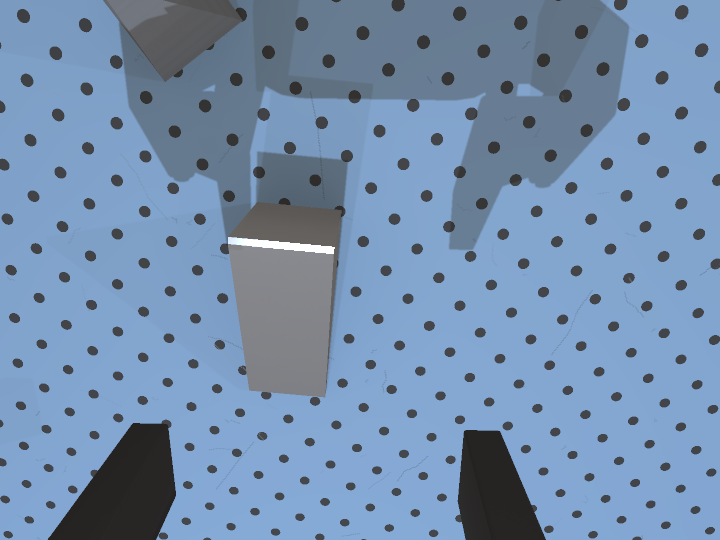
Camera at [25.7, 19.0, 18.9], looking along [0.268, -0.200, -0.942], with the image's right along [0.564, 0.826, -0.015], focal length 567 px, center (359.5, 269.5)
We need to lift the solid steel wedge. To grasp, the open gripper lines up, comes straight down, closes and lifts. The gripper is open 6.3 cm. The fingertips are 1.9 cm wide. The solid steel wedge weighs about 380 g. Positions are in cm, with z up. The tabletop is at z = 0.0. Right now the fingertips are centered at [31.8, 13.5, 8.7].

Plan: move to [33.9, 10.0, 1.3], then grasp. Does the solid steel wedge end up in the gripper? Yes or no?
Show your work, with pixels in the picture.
Open fingertips: [203, 413] and [376, 416]
Their height above the table: 1.3 cm
Way in: clear.
Between the pads: nothing. They close 0.5 cm short of it.
Answer: No

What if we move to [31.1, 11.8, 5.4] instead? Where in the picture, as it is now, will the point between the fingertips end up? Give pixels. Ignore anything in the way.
[261, 396]
